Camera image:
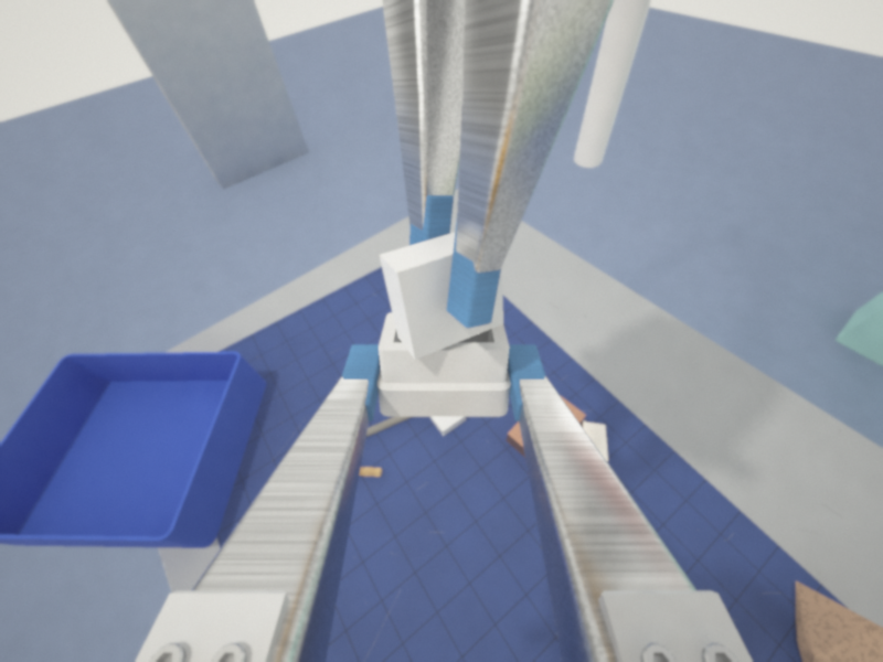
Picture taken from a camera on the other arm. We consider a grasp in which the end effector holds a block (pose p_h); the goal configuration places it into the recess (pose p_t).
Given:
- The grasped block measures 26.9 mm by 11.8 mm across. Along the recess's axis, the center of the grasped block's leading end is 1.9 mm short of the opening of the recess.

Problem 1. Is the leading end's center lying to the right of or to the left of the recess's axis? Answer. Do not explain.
right

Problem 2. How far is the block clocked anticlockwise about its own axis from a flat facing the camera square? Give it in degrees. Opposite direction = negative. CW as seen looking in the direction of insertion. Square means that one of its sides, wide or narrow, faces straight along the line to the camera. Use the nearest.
24.0

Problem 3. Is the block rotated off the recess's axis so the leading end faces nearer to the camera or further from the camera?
further

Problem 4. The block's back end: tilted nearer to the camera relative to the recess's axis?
yes

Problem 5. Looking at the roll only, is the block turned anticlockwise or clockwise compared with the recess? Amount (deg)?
27.2° anticlockwise

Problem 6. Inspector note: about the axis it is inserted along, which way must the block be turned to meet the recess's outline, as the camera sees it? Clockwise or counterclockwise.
clockwise

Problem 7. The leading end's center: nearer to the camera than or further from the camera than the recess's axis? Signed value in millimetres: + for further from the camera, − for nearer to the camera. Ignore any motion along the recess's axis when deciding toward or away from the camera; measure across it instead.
-3.4

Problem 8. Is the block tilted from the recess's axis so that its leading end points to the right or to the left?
right

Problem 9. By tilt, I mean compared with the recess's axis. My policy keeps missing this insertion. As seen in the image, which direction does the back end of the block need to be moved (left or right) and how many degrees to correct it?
Right, 6.6 degrees

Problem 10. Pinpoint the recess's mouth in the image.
[443, 330]

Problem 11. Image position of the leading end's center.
[450, 330]

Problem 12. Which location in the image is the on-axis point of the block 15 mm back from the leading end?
[444, 283]

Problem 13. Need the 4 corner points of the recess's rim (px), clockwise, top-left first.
[398, 318], [489, 318], [494, 342], [393, 342]

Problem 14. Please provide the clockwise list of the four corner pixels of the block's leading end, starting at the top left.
[398, 337], [480, 306], [503, 324], [415, 360]

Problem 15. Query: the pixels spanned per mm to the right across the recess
3.5

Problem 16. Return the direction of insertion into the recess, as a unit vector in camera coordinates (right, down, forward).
[0.00, 0.85, 0.52]

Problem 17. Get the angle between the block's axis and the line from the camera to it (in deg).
54.8

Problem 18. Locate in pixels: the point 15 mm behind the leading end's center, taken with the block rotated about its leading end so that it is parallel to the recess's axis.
[451, 281]

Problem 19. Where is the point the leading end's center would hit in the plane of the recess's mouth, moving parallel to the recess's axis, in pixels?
[450, 336]
